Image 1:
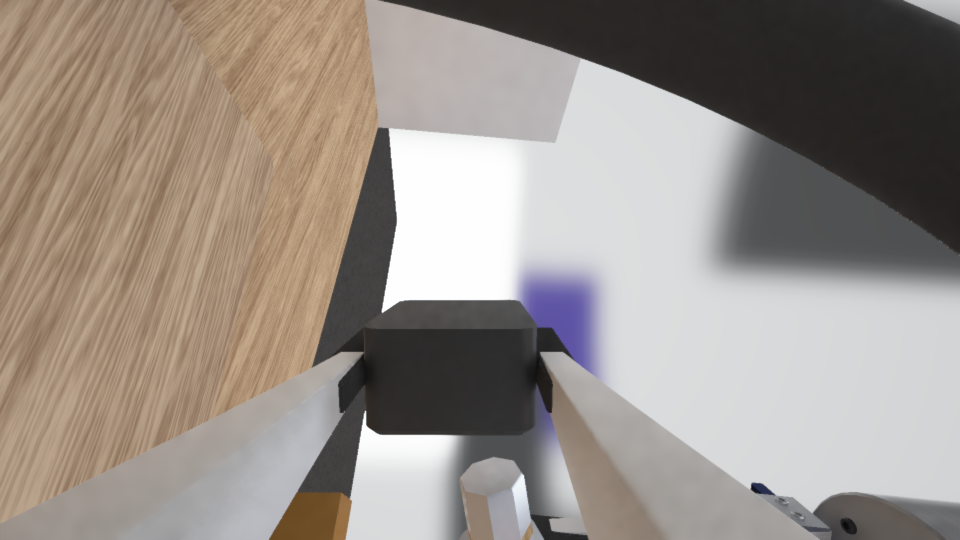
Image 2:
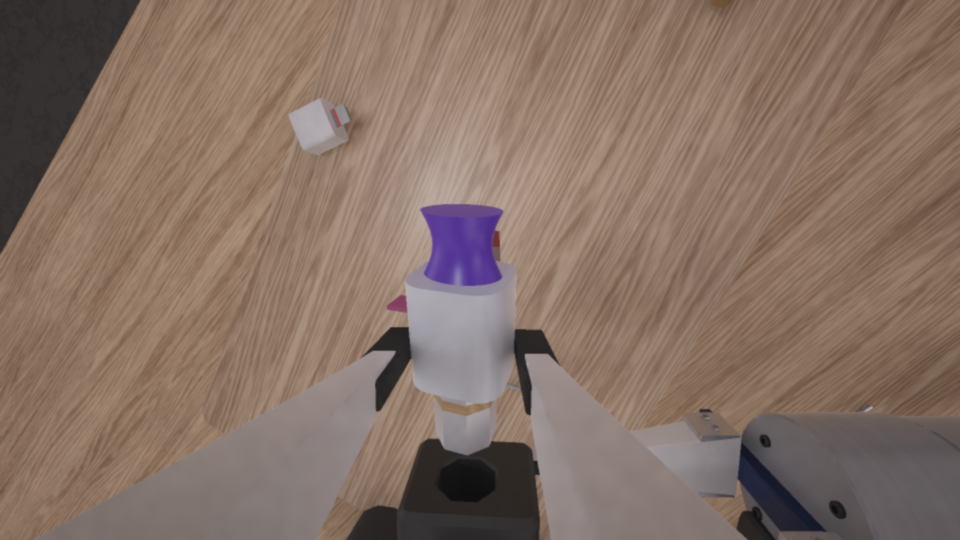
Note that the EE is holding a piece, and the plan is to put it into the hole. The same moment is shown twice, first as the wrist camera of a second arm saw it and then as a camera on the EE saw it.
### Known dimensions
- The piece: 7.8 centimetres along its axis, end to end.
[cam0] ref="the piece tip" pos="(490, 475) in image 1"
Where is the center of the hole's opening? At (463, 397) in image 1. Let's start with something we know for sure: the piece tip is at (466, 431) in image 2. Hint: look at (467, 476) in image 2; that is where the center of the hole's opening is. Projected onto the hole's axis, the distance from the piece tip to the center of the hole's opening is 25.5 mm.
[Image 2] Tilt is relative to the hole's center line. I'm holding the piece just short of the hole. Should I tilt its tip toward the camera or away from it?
Toward the camera.
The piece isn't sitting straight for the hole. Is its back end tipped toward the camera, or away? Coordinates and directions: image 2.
Toward
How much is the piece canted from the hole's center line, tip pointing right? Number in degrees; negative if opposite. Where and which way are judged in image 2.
+1
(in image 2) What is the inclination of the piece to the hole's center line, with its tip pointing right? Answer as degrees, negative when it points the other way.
+1
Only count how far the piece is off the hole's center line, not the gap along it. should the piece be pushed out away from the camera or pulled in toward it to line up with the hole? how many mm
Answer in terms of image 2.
pushed out away from the camera, 8.8 mm
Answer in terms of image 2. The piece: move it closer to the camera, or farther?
Farther
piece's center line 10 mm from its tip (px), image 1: (495, 504)
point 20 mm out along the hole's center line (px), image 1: (463, 457)
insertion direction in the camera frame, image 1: [0.00, -1.00, -0.06]
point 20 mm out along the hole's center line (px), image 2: (467, 430)
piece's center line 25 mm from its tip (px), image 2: (464, 371)
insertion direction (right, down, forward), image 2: [-0.01, 0.98, 0.20]
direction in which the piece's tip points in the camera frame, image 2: [0.00, 0.93, 0.36]
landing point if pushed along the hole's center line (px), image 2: (466, 494)
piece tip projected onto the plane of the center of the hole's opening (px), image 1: (490, 397)
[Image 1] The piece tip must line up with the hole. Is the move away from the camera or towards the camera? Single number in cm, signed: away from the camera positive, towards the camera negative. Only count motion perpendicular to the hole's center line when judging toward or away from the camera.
+0.06
